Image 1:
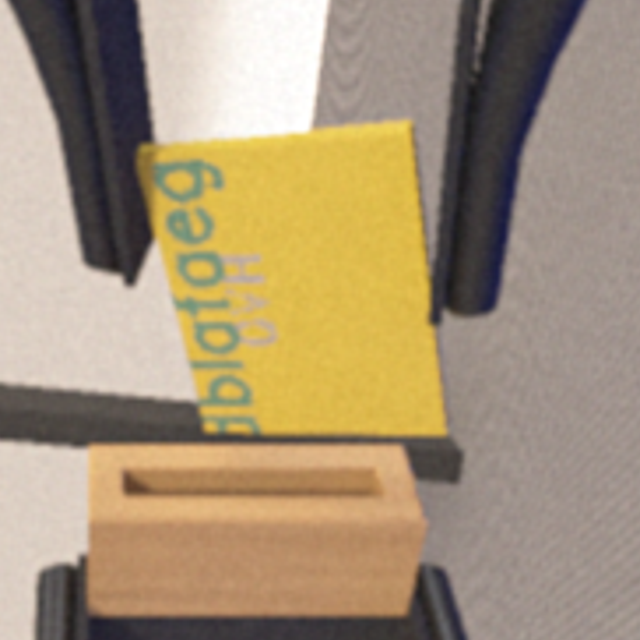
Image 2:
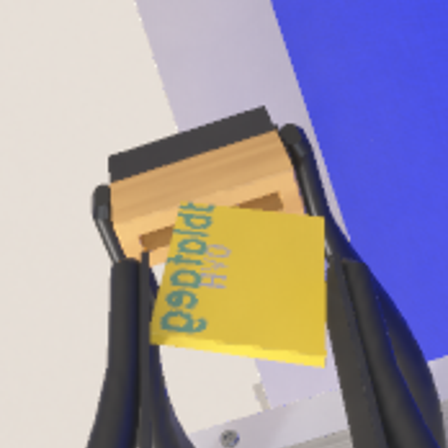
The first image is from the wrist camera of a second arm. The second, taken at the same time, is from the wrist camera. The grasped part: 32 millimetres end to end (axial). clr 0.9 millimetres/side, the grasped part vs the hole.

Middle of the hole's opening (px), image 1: [252, 480]
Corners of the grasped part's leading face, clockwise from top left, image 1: [211, 420], [448, 422], [446, 436], [206, 432]
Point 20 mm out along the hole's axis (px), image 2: [231, 298]
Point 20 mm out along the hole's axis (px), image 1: [269, 318]
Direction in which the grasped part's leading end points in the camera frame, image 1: [0.25, 0.82, 0.52]
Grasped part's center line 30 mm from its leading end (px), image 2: [236, 340]
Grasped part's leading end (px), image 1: [323, 427]
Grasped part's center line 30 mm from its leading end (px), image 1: [272, 158]
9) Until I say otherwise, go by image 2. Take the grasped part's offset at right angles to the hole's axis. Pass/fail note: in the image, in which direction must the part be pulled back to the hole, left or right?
Left
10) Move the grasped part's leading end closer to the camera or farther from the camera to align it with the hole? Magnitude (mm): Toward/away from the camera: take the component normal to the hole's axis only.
Farther, 3 mm
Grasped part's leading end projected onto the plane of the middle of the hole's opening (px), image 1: [318, 462]
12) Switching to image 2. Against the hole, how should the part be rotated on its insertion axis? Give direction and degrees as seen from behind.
Anticlockwise 19°
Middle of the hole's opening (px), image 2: [211, 222]
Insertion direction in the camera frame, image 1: [0.00, 0.80, 0.59]
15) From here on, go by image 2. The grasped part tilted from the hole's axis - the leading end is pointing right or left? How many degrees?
Right, 15 degrees
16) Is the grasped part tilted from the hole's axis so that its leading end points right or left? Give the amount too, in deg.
Right, 15 degrees
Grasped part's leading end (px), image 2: [250, 213]
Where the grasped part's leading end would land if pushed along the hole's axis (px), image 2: [245, 198]
